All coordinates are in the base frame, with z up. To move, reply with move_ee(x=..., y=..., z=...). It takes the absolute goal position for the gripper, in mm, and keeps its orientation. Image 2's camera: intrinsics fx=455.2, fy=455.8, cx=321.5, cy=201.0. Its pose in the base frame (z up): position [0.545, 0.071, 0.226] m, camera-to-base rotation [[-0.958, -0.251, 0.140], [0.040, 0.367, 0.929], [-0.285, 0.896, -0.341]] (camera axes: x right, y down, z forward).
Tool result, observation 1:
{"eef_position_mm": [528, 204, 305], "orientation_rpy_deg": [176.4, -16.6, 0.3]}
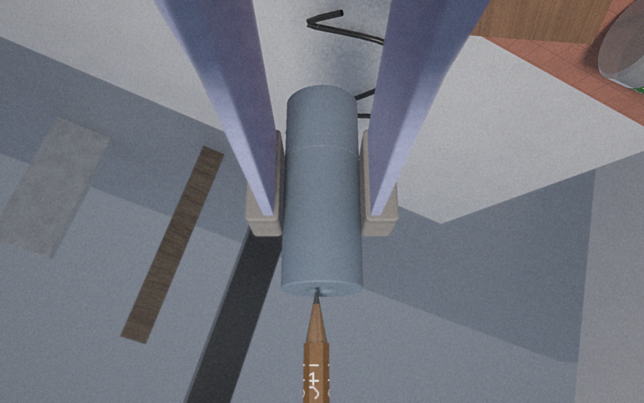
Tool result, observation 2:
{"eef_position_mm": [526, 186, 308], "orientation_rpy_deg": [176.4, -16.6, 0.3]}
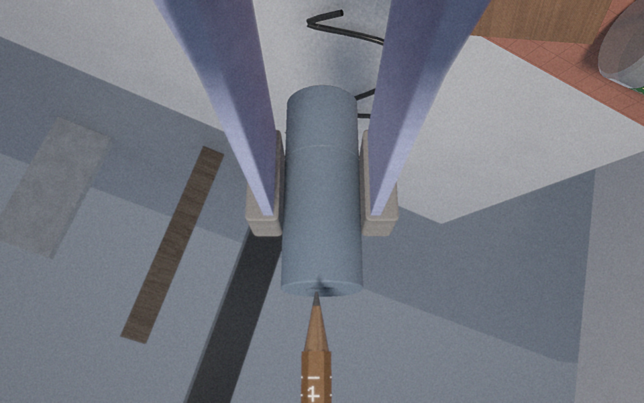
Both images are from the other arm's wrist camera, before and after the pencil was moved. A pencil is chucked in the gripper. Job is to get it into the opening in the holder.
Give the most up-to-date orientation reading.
[176.4, -16.6, 0.3]
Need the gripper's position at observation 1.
[528, 204, 305]
